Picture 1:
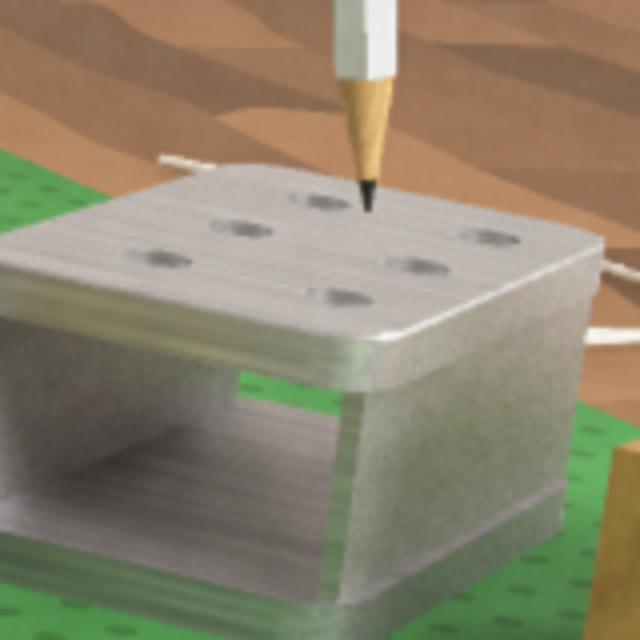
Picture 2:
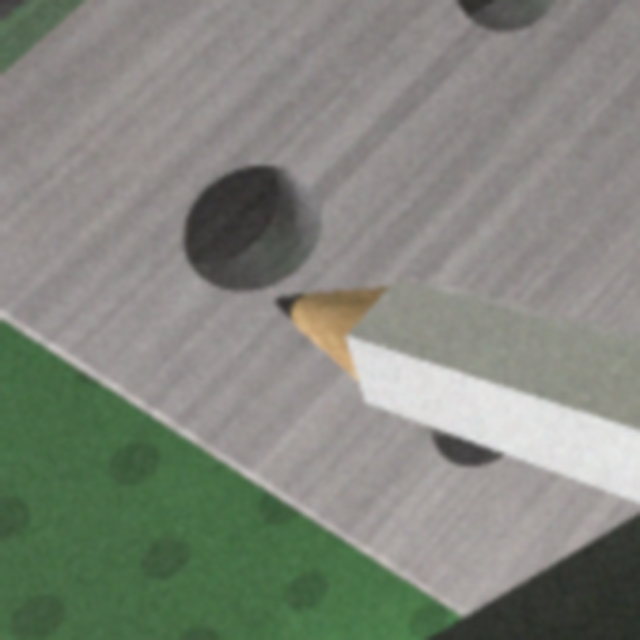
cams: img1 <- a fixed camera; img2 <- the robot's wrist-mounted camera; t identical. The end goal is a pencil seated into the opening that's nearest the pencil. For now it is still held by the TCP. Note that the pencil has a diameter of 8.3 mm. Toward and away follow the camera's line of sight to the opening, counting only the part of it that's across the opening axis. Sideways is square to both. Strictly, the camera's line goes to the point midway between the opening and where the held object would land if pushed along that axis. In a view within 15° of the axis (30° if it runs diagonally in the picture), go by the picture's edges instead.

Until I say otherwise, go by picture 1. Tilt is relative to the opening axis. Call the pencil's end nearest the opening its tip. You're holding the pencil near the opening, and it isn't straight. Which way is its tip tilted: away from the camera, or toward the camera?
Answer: away

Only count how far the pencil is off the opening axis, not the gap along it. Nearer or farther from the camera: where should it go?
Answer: farther

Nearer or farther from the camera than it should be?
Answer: nearer

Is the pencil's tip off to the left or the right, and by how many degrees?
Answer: The right, 8°

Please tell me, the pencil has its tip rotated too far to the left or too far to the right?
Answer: Too far to the right.
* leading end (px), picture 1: [367, 211]
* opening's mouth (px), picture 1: [337, 297]
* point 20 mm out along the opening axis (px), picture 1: [357, 136]
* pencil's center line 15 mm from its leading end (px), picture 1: [365, 88]
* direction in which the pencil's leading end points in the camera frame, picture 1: [0.04, 0.87, 0.49]
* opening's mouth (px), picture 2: [254, 228]
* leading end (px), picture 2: [281, 302]
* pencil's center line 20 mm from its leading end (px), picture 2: [442, 352]
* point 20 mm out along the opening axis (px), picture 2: [400, 315]
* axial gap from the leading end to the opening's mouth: 12 mm
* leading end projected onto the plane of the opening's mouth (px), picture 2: [202, 251]
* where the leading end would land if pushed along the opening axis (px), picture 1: [356, 304]

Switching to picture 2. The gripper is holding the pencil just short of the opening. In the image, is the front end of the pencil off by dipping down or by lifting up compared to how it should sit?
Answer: down
